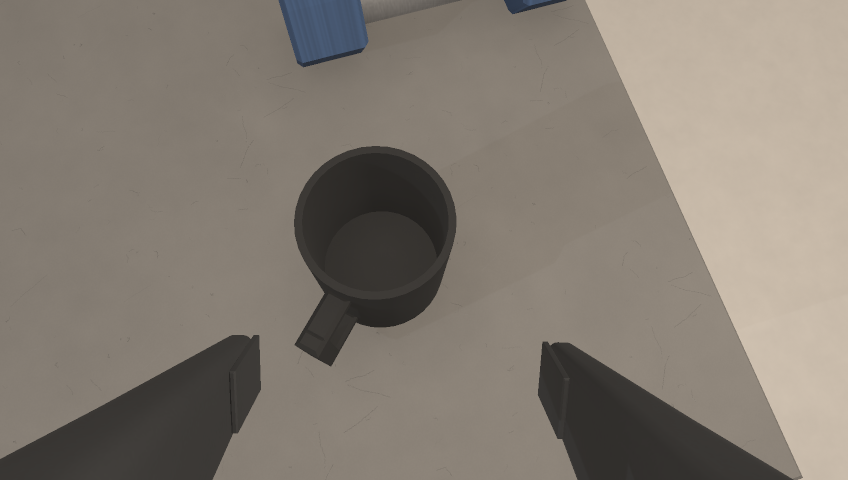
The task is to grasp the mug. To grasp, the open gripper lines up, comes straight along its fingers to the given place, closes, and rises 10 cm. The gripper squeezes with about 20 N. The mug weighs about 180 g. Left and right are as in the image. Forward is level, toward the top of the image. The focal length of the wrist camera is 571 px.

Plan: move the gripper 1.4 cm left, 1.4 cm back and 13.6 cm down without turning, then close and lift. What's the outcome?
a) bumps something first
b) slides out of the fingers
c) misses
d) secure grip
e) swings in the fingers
c
